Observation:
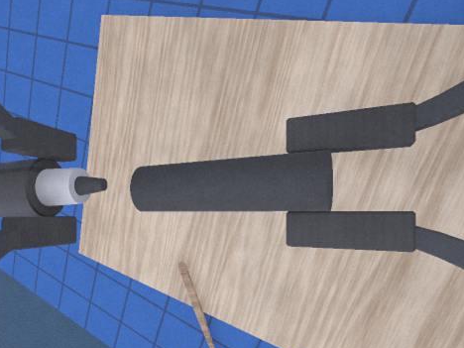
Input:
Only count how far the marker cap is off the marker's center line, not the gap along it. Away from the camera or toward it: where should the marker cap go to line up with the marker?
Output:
Toward it

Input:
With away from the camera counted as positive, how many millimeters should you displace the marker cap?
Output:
-21.4 mm

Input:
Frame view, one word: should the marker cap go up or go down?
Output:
up

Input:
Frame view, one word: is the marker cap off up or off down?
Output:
down
